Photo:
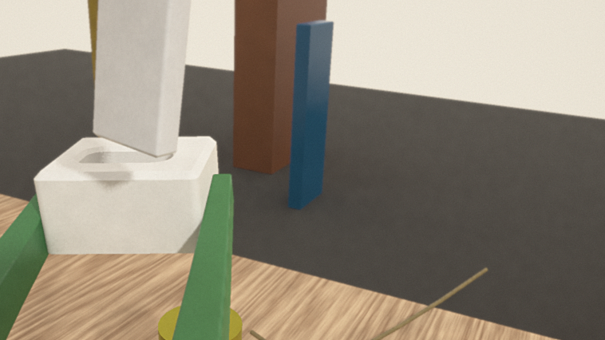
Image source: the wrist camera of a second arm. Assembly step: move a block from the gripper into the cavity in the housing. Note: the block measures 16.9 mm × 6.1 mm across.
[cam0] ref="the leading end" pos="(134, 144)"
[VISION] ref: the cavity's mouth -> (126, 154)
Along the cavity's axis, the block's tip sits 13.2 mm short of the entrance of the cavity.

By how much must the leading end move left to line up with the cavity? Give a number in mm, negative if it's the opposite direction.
+2.0
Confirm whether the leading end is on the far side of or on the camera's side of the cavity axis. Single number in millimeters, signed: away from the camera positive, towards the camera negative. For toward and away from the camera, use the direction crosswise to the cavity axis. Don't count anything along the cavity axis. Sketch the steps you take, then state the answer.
Leading end at (134, 144), cavity at (126, 154)
Gap along the axis ≈ 13.2 mm
Pushed straight in, it lands at (141, 206)
Its miss has a component of 53.2 px towards the camera
Scale that way ≈ 1.33 px/mm
Offset = 53.2 / 1.33 = 40.0 mm
=> -40.0
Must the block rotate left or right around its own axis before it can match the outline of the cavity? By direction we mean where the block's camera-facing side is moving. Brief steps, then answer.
Across its leading end, its midline runs from (105, 134) to (164, 155)
Matched to the cavity, that would run from (95, 138) to (173, 151)
So it's rolled about 28° left
=> right
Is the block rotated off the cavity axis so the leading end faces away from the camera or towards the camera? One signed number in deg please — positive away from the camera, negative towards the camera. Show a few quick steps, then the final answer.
Leading end at (134, 144)
20 mm back along its center line: (141, 41)
If it were straight, that would be at (121, 39)
The difference has a component of 0.6 px towards the camera
At about 0.62 px/mm, that's 0.6 / 0.62 = 1.0 mm
Its rear end leans asin(1.0 / 20) = 3° that way, so its leading end points away from the camera
=> +3
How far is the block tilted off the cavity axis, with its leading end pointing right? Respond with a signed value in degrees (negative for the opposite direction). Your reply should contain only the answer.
-10
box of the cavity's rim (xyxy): [73, 146, 175, 161]
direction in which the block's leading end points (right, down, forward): [-0.17, 0.91, 0.38]
